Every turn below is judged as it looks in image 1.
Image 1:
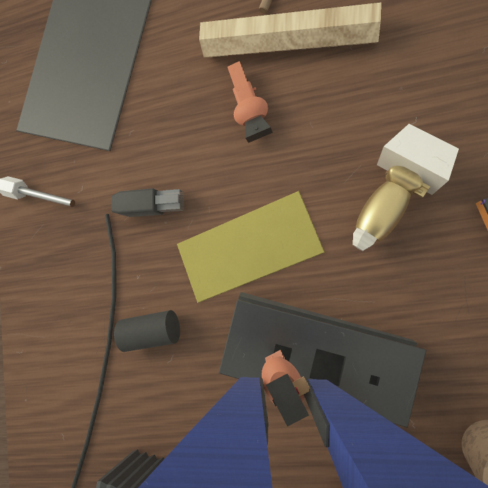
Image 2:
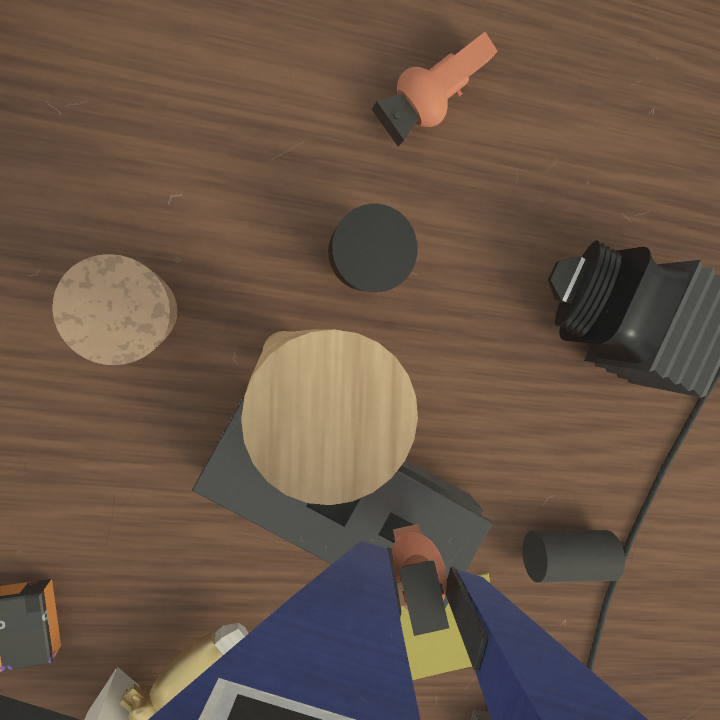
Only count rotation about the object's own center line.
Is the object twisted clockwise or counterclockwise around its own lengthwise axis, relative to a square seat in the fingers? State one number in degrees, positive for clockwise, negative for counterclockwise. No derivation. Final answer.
-29
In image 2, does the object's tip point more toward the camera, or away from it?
Away
